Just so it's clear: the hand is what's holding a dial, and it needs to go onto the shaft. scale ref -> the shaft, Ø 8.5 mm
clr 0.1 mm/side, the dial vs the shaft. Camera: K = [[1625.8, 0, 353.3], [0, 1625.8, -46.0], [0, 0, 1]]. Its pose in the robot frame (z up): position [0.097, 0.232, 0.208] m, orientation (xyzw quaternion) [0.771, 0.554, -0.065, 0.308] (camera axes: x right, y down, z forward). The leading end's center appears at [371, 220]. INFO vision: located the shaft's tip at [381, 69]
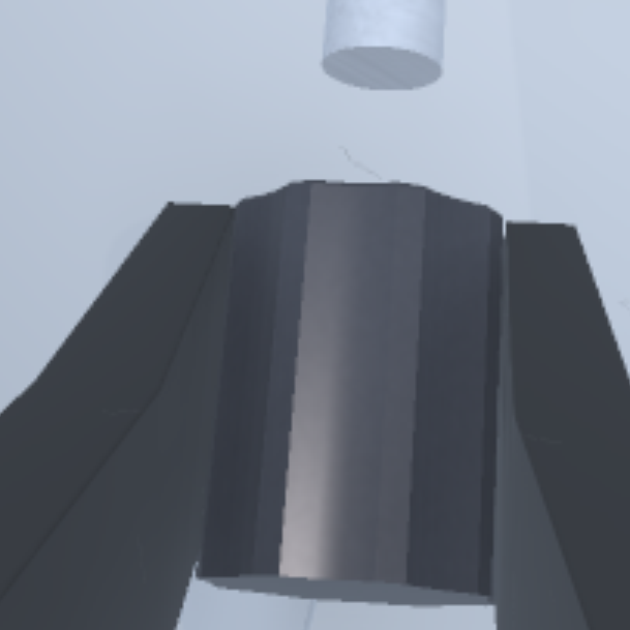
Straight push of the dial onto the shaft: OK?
Yes. It's lined up and straight, so slide it straight on.

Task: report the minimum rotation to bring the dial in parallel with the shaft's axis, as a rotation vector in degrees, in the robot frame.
[0, 0, 0]

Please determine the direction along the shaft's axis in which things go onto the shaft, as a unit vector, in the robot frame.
[-0.68, 0.00, -0.74]

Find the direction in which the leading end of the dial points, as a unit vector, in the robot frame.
[-0.68, 0.00, -0.74]
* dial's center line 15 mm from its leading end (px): [356, 450]
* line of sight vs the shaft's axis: 69 degrees
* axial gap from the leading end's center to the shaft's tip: 10.9 mm
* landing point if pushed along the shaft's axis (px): [381, 69]
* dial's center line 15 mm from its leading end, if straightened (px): [356, 450]
